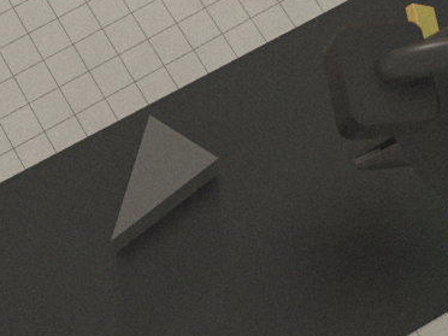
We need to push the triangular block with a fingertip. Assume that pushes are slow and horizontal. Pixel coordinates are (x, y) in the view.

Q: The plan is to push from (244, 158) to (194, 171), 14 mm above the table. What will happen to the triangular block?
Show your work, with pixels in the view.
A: In the view, it goes mostly left.
The center of mass is at (161, 178).
The push's line passes through the center of mass.
Pushing left, through the center of mass, slides it with almost no turn.
Answer: It slides along with almost no turn.
